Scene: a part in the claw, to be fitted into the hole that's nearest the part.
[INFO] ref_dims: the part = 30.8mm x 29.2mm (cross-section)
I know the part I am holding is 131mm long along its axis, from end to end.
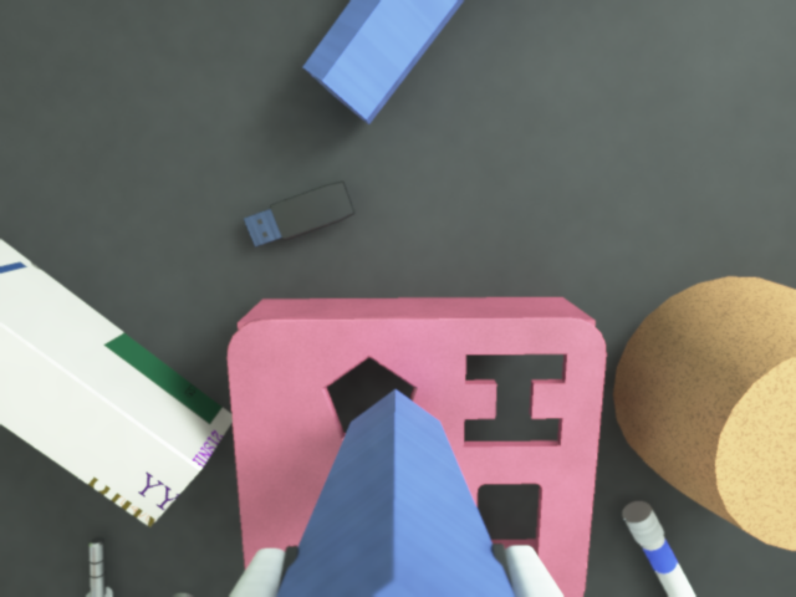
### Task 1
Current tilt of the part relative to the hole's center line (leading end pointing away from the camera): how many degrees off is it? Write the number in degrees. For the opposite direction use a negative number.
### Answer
15

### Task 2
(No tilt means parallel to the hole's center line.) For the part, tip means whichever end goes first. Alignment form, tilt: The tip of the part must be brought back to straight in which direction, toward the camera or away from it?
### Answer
The tip must be brought back 15° toward the camera.

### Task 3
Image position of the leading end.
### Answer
(395, 436)

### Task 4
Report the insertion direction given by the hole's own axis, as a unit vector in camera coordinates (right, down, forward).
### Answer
[-0.01, -0.23, 0.97]

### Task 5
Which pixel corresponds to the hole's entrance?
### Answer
(370, 402)

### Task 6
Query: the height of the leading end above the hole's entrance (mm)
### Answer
8.8

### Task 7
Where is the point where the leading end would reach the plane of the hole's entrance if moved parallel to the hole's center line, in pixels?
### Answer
(395, 424)

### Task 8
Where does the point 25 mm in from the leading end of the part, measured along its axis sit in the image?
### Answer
(395, 455)

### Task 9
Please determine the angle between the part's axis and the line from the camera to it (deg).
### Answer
13

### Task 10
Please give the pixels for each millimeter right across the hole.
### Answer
2.8

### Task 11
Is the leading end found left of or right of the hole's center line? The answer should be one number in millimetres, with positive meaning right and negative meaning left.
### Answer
9.5

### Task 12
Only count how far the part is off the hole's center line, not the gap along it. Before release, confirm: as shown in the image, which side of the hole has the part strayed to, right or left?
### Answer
Right

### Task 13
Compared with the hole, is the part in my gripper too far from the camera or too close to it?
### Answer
It's too far from the camera.

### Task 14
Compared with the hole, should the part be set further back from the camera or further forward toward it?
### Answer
Further forward
